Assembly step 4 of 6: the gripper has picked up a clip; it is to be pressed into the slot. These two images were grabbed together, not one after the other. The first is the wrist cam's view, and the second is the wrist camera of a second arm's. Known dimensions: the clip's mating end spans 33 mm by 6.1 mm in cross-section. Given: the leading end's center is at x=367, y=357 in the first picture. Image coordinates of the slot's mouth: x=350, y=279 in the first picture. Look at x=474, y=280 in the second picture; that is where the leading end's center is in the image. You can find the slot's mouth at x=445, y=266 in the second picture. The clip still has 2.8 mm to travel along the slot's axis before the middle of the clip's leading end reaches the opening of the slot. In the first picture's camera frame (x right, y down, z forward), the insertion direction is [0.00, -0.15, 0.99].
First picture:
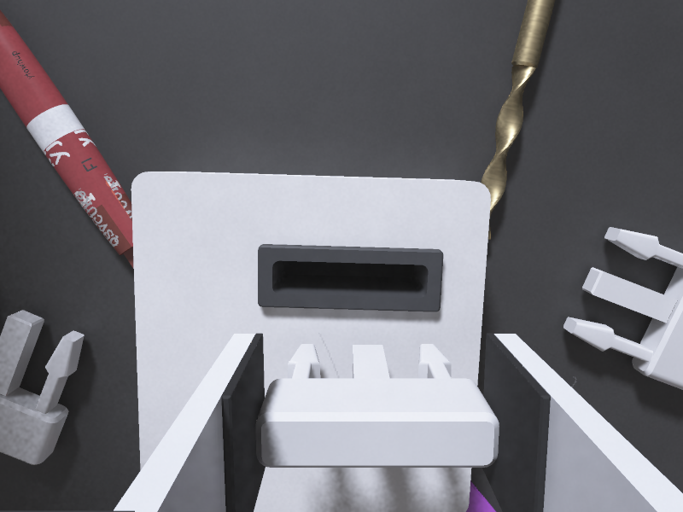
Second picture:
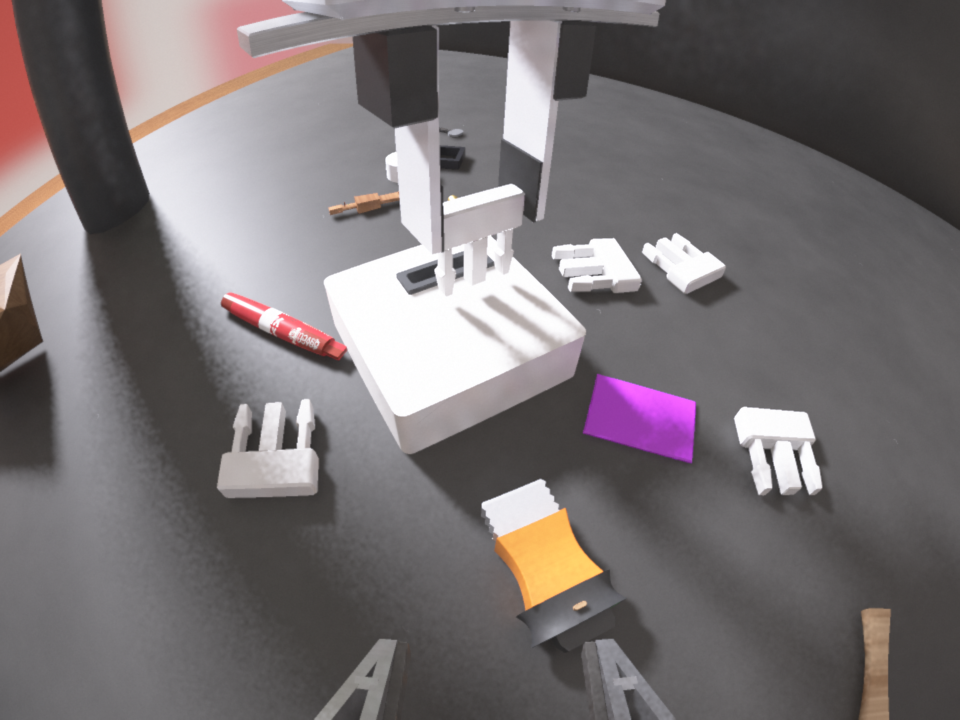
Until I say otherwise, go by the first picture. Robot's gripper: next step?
Shift the clip 2.2 mm to the left and 17.2 mm toward the viewer. Then guide it straight in.
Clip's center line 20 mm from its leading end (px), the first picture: x=371, y=395
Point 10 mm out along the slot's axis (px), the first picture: x=350, y=289
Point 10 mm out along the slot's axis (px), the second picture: x=445, y=247
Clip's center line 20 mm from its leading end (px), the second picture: x=476, y=239
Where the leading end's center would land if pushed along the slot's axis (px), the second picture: x=474, y=285
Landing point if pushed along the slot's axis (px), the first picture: x=366, y=352
